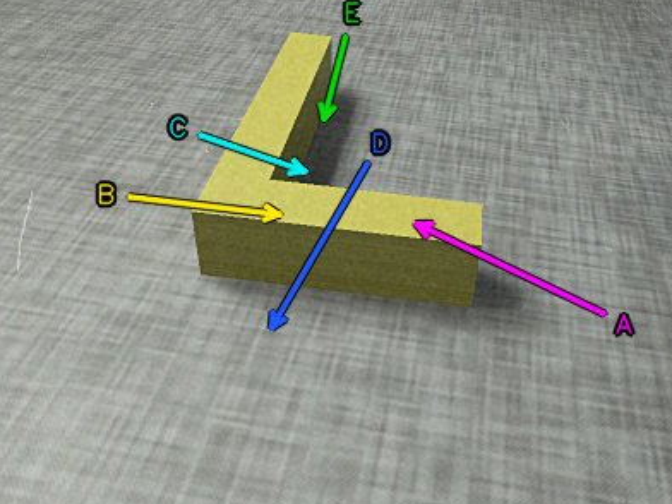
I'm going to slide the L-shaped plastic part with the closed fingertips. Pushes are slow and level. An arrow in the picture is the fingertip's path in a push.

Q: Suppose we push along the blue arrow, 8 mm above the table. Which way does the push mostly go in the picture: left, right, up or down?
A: down

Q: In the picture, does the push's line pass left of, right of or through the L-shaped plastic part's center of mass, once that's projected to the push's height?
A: Right of it

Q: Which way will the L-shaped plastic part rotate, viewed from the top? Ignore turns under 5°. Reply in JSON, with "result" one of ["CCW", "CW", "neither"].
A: {"result": "CW"}
